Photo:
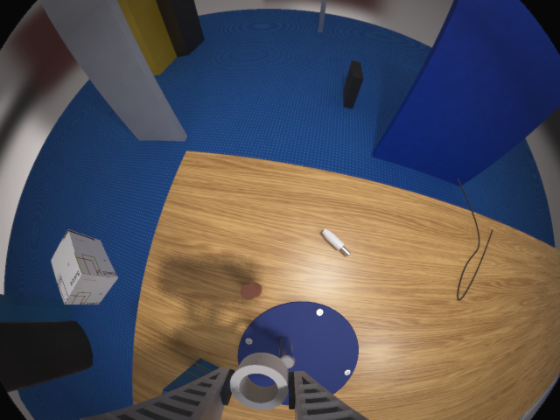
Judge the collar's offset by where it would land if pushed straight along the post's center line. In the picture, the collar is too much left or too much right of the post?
Too much left
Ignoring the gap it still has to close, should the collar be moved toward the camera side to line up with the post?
No
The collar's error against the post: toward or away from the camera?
Toward
